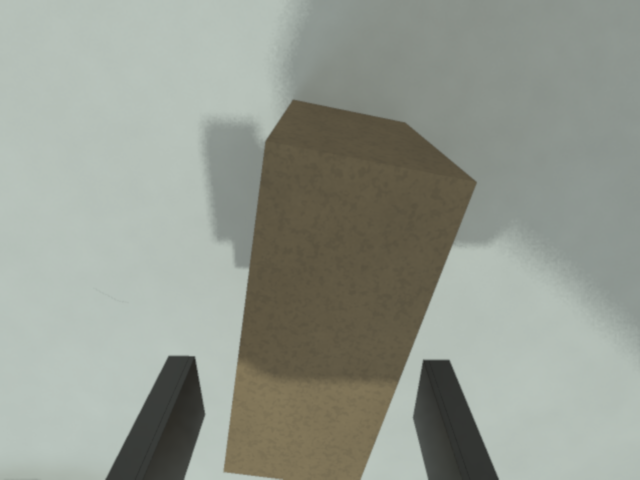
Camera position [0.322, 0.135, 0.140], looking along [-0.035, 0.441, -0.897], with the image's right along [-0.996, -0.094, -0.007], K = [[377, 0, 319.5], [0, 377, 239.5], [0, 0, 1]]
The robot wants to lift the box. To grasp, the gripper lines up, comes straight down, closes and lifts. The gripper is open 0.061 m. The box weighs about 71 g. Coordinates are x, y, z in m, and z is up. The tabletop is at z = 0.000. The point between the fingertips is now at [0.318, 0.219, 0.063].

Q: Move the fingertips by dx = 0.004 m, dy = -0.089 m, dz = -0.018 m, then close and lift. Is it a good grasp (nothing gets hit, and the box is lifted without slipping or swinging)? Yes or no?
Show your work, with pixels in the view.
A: Open fingertips: [189, 27] and [467, 31]
Their height above the table: 0.045 m
Way in: clear.
Between the pads: nothing. They close 0.008 m to the side of it.
Answer: No
